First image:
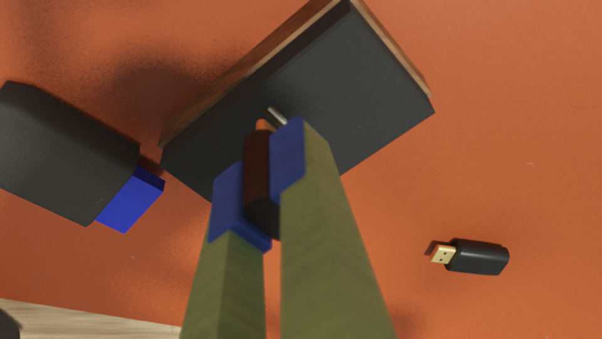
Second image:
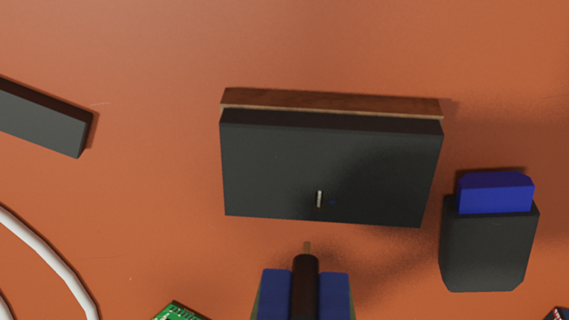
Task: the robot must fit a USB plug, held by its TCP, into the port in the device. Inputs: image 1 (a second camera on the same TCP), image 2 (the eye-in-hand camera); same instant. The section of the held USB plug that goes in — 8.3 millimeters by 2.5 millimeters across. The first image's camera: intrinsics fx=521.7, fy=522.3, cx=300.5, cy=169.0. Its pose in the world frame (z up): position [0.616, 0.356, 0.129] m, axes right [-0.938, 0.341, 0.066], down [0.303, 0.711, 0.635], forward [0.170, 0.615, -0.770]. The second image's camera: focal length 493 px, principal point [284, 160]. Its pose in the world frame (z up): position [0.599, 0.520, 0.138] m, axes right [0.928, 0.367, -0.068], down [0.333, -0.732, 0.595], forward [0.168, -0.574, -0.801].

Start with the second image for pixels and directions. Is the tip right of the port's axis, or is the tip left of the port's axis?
left
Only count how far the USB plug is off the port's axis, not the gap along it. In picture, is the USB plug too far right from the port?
No
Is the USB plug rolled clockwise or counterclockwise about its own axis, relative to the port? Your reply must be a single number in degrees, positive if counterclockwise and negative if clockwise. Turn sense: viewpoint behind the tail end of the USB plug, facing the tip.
1.1
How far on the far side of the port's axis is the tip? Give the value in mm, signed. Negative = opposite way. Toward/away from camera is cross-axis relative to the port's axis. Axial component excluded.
6.4
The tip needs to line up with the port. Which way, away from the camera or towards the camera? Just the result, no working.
towards
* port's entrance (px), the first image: [277, 118]
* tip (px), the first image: [271, 131]
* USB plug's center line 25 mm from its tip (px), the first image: [274, 210]
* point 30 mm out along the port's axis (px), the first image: [282, 200]
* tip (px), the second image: [306, 250]
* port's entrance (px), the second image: [319, 200]
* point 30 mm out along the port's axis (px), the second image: [317, 275]
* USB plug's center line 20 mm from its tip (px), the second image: [303, 305]
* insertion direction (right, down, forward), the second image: [0.07, -0.59, 0.80]
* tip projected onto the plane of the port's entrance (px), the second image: [307, 215]
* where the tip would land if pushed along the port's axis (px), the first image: [269, 94]
